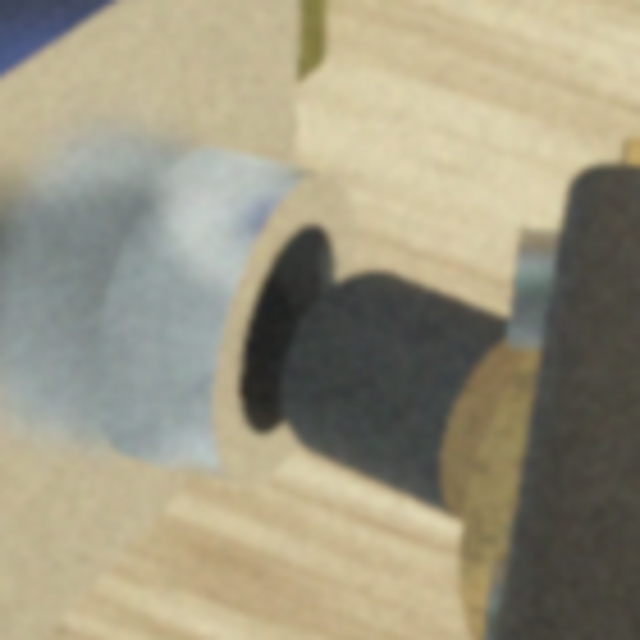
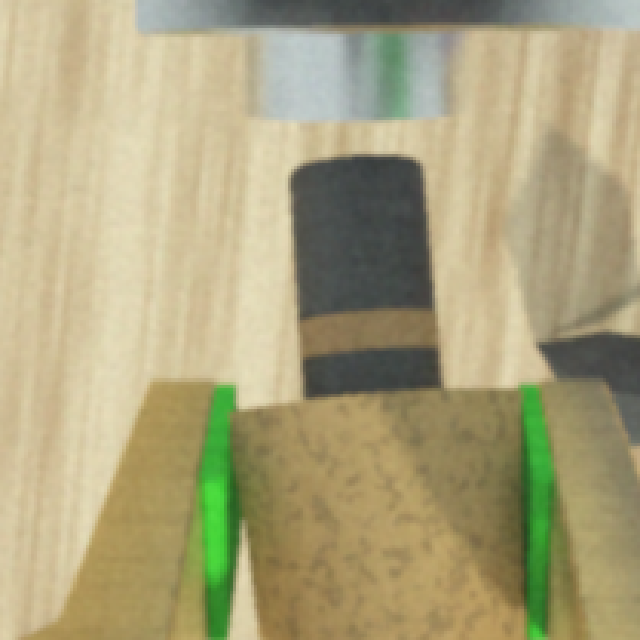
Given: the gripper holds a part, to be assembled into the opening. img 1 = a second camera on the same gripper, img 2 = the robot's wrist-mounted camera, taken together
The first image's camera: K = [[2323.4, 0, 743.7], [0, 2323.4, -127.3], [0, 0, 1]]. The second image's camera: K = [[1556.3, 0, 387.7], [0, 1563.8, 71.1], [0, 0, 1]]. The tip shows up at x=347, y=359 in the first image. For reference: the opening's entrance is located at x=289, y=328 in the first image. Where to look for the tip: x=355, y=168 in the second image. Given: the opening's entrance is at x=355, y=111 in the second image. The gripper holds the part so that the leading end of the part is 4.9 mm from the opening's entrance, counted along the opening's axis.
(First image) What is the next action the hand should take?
Tilt the part's back end 7.1° up in the image and 17.8° farther from the camera, pivoting on its tip. Shift the part 1.0 mm up in the image and 1.4 mm farther from the camera. Then slide it straight in.
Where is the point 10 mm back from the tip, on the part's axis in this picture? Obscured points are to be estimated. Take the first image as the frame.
x=467, y=410
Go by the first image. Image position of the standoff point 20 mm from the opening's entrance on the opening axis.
x=582, y=399
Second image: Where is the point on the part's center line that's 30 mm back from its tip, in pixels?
x=383, y=519
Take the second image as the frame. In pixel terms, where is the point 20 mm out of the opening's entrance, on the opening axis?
x=358, y=332
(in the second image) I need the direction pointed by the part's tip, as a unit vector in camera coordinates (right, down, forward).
[-0.08, -0.96, 0.27]
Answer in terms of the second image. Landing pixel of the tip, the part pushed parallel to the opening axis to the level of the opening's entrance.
x=354, y=113
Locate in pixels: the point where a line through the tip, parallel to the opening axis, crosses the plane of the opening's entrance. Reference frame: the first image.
x=276, y=342
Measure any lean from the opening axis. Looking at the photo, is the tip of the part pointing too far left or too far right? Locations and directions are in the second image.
It's pointing too far left.
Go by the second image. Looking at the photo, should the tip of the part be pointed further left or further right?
It should be pointed further right.
